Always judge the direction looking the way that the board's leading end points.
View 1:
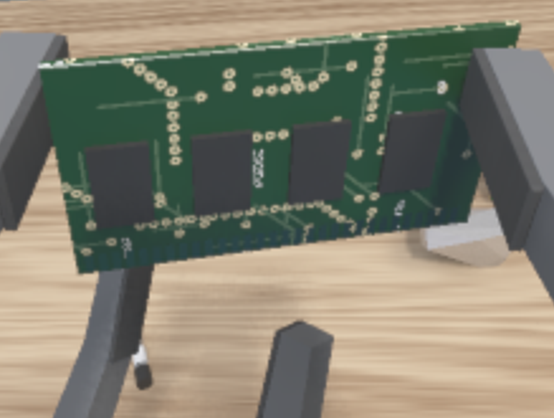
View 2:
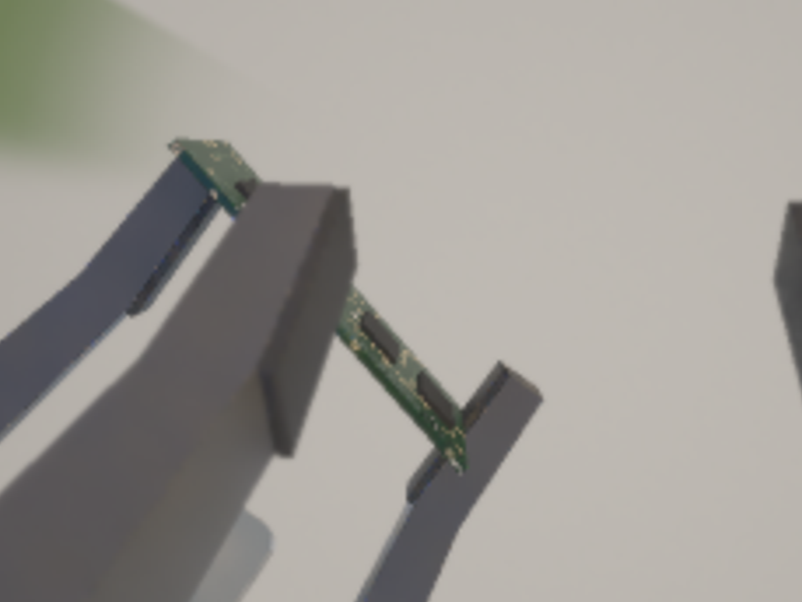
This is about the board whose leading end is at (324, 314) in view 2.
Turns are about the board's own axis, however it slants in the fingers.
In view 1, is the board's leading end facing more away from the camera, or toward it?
away
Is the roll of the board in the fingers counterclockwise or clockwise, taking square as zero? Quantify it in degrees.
counterclockwise, 14 degrees
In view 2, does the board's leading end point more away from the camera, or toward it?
toward
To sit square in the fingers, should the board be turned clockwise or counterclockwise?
clockwise
